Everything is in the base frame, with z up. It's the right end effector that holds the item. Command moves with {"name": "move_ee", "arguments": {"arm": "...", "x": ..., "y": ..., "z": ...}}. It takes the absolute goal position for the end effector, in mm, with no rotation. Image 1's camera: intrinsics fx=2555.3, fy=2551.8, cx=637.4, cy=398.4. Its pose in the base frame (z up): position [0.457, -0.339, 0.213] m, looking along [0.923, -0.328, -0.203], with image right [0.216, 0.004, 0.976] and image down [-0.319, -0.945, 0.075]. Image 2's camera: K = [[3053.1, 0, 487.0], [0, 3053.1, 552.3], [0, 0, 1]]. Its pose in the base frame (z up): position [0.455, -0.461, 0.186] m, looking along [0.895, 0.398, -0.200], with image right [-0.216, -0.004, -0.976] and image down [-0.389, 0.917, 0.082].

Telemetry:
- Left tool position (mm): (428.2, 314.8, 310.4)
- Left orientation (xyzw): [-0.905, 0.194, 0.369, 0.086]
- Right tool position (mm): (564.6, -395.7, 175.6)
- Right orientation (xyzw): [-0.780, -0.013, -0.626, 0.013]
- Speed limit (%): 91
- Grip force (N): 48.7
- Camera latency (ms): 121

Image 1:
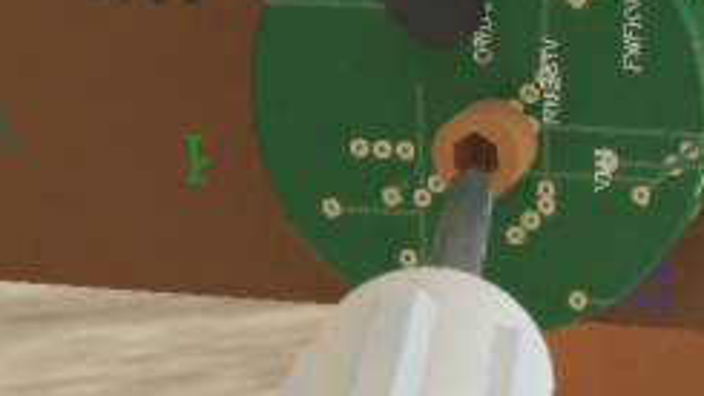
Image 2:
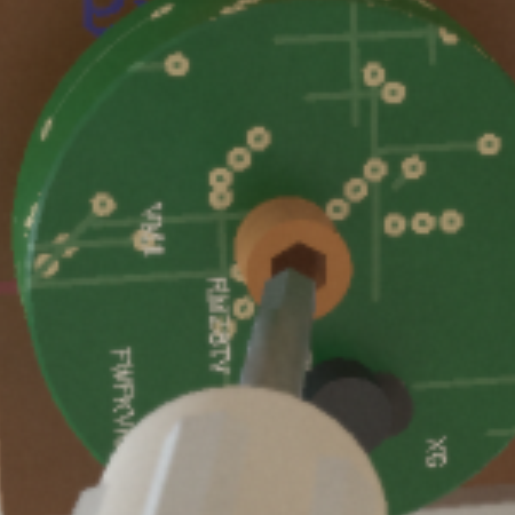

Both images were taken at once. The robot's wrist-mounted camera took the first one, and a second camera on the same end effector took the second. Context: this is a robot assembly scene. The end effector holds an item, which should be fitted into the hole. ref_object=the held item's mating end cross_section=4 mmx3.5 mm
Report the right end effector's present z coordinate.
175.6 mm

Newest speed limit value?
91%

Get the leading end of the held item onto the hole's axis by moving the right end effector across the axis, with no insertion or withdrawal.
{"name": "move_ee", "arguments": {"arm": "right", "x": 564.6, "y": -394.8, "z": 173.8}}

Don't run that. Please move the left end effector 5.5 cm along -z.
{"name": "move_ee", "arguments": {"arm": "left", "x": 428.2, "y": 314.8, "z": 255.4}}
